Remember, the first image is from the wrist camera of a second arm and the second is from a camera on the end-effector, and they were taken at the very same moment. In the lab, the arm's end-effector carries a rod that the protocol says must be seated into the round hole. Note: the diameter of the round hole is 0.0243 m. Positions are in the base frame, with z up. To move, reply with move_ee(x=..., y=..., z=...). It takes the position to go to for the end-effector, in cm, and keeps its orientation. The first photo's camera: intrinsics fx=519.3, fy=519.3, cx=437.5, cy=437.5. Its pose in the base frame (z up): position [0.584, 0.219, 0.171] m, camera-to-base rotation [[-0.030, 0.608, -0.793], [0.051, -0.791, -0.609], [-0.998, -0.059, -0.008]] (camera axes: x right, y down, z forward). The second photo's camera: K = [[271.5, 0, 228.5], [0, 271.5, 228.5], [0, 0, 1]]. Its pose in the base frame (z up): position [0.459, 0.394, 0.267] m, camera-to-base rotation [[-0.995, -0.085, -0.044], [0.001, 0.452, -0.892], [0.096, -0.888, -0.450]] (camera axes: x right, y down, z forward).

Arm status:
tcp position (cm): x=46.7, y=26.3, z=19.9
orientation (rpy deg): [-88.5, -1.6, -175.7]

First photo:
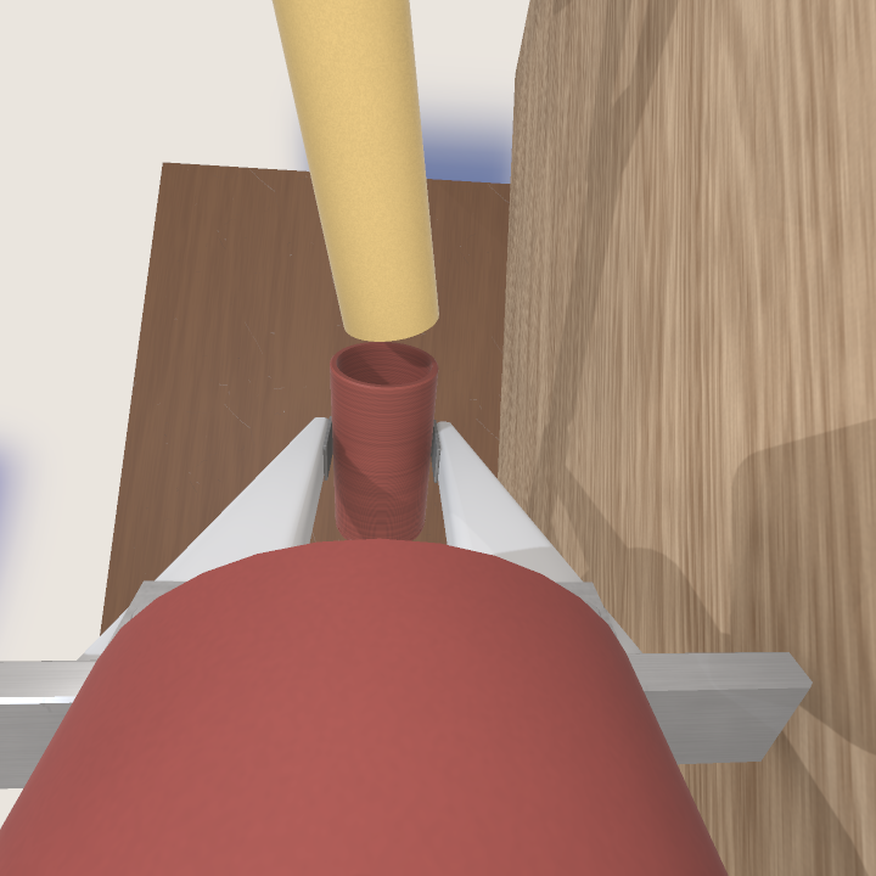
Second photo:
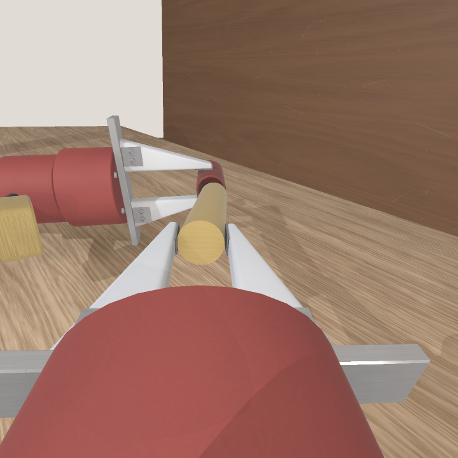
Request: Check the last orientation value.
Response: [-88.5, -1.6, -175.7]
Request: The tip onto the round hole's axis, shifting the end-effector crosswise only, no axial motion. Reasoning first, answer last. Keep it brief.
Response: Now at x=46.7, y=26.3, z=19.9
Move by x=0.2, y=0.0, z=0.1
x: 46.7 + 0.2 = 46.9
y: 26.3 + 0.0 = 26.3
z: 19.9 + 0.1 = 20.0
Answer: move_ee(x=46.9, y=26.3, z=20.0)
